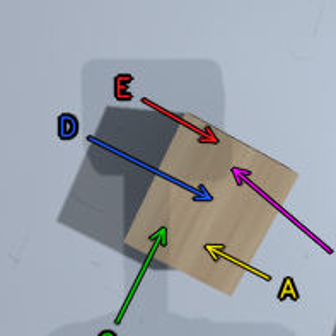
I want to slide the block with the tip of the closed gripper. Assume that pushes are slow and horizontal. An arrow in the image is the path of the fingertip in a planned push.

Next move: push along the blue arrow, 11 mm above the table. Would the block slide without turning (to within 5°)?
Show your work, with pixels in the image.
The push goes from (89, 138) to (210, 198).
In the image, it goes mostly right.
The center of mass is at (210, 201).
The push's line passes through the center of mass.
Pushing right, through the center of mass, slides it with almost no turn.
Answer: Yes
